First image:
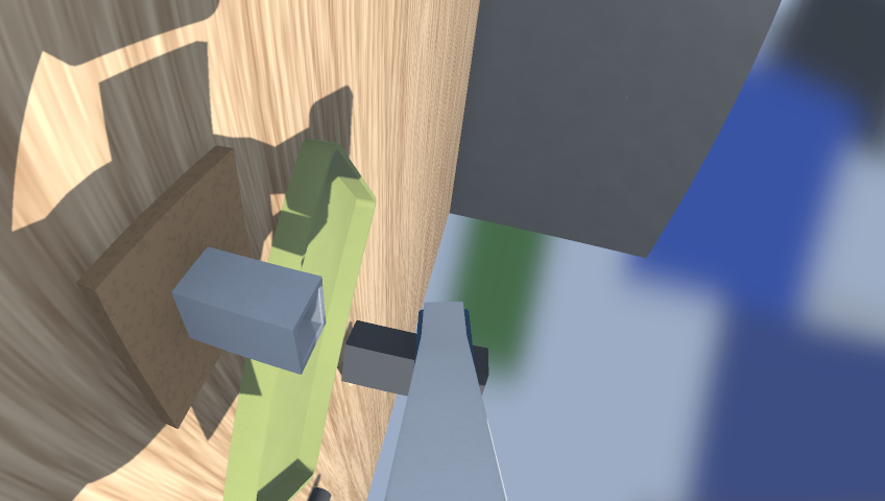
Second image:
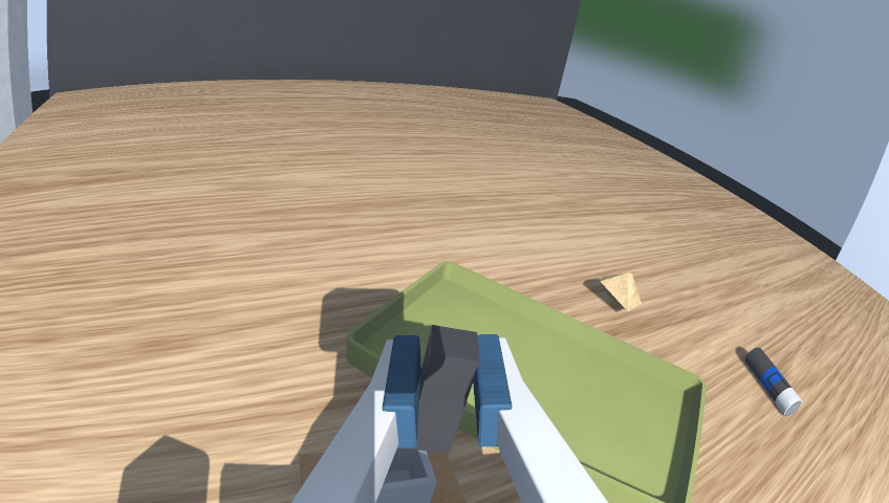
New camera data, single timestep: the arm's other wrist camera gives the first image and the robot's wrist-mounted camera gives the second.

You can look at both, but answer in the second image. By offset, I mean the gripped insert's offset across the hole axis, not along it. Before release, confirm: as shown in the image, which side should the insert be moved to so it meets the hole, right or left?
Left
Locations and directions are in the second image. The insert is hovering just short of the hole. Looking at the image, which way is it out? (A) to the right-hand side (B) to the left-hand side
A
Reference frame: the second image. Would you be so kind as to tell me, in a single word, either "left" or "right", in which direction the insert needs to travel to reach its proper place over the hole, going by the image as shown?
left
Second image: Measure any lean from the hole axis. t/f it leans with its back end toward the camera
false
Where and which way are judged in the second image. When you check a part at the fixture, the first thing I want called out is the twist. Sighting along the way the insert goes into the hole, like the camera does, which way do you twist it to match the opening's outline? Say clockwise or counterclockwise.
counterclockwise
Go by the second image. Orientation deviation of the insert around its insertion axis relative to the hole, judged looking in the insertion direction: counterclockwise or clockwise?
clockwise
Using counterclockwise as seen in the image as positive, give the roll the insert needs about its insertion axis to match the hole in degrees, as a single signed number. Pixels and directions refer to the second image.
18.2
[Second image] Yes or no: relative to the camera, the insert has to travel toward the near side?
Yes
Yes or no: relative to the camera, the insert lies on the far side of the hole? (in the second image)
Yes
